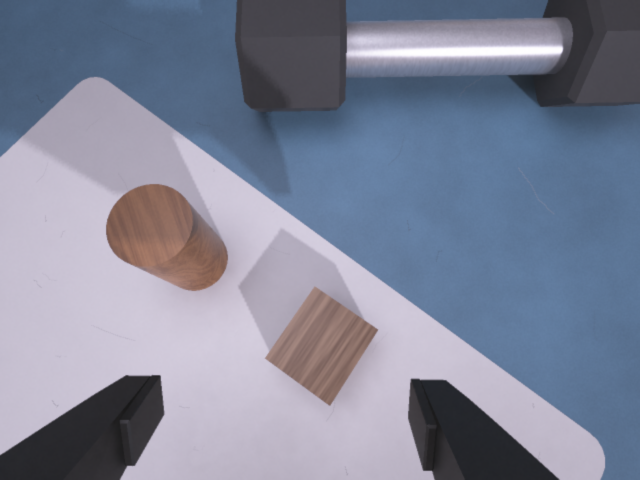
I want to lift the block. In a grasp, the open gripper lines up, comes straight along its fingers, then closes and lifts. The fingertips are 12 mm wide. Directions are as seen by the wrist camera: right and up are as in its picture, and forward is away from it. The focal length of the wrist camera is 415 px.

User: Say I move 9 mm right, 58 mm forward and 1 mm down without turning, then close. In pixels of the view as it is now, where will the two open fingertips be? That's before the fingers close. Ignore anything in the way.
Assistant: (240, 344) and (401, 347)

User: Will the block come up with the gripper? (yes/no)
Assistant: yes

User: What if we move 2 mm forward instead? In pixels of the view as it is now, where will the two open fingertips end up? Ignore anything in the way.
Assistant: (166, 391) and (407, 395)

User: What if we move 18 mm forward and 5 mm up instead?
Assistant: (185, 357) and (396, 360)
